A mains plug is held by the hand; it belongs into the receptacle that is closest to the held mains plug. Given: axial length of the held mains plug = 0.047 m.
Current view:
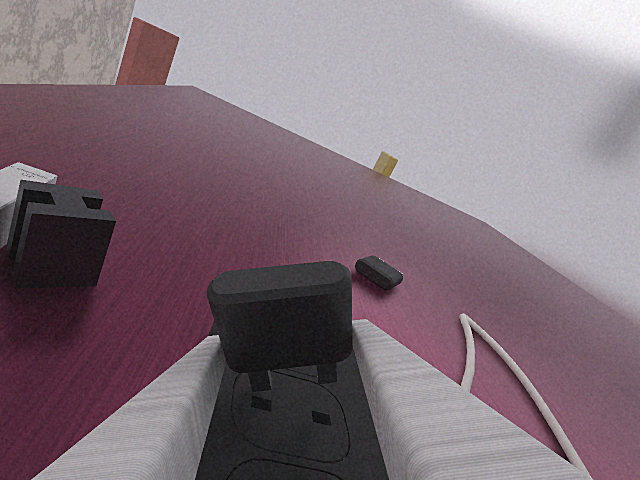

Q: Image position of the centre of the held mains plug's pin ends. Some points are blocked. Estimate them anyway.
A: (295, 382)
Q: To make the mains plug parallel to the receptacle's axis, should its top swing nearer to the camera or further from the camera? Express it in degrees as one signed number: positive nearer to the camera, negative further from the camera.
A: -24
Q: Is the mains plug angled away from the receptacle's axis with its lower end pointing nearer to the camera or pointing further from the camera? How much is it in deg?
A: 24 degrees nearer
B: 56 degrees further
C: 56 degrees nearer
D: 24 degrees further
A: D
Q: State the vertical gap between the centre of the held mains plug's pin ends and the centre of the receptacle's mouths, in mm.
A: 8.0 mm
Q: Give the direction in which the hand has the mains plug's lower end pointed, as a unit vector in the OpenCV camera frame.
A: [0.06, 0.83, 0.56]
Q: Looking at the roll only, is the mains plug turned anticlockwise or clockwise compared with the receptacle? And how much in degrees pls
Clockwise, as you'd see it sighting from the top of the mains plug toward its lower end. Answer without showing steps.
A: 0 degrees
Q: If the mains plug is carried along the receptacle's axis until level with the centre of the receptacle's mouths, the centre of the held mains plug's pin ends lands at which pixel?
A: (285, 400)
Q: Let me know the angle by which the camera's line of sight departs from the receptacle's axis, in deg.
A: 49 degrees
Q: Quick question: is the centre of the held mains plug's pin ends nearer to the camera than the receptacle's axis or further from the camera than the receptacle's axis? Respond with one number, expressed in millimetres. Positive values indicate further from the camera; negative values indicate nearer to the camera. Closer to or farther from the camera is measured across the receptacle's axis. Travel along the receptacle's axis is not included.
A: +2.7
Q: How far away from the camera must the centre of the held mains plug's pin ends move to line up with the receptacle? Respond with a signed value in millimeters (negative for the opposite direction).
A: -2.7
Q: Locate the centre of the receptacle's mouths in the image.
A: (292, 411)
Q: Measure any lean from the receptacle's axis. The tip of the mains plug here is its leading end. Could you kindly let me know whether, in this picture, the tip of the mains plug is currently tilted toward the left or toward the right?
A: The tip is tilted toward the right.
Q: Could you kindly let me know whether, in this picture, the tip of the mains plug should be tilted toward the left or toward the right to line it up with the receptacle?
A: The tip should be tilted toward the left.
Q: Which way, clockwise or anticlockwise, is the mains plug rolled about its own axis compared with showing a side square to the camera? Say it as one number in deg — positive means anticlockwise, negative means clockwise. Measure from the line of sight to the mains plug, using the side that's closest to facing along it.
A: -5
